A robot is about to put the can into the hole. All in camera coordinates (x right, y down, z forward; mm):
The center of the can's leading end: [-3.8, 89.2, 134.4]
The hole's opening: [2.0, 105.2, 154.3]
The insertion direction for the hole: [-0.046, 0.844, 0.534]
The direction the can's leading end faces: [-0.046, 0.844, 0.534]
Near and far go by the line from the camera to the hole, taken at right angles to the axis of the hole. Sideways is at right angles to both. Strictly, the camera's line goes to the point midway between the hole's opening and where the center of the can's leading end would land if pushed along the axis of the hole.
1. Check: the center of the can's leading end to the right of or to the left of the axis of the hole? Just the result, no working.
Left

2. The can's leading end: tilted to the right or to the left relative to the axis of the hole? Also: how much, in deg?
0 degrees

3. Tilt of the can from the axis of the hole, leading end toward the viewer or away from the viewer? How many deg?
0 degrees

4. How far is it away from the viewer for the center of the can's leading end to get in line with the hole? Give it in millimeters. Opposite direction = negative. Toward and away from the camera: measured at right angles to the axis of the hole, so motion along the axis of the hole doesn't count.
8.8
